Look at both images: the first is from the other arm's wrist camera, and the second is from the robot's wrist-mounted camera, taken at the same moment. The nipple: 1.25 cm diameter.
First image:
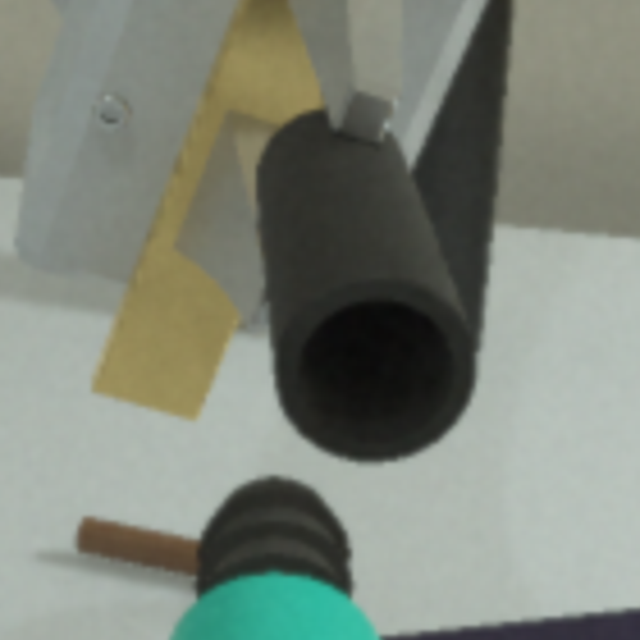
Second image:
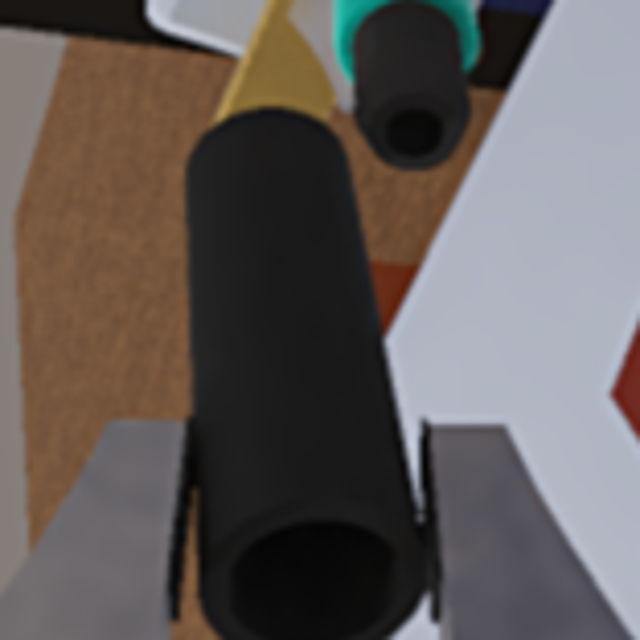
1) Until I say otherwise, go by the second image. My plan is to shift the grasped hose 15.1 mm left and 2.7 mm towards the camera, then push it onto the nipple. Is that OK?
Not yet. That move goes the wrong way. Swing the grasped hose's tail end 6° left, pivoting on its leading end. Shift the grasped hose 15.1 mm right and 2.7 mm towards the camera. Then slide it straight on.
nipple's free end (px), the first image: [274, 526]
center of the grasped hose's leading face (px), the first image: [376, 372]
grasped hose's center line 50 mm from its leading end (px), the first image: [332, 185]
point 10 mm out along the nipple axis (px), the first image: [274, 461]
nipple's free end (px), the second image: [414, 132]
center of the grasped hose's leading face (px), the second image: [267, 174]
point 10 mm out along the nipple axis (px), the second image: [420, 190]
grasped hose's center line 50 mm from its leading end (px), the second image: [312, 566]
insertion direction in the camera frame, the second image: [0.00, -0.44, 0.90]
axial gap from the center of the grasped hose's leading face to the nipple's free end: 3.1 mm
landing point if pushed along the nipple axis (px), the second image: [268, 157]
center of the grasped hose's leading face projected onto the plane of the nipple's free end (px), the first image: [378, 391]

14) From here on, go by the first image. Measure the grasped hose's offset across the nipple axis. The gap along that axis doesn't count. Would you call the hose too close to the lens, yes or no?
Yes

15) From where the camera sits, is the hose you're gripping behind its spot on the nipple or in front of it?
In front

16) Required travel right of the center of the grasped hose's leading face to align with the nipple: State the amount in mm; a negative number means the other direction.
-9.0

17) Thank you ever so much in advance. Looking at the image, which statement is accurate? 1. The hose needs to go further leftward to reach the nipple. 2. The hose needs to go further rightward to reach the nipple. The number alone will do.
1
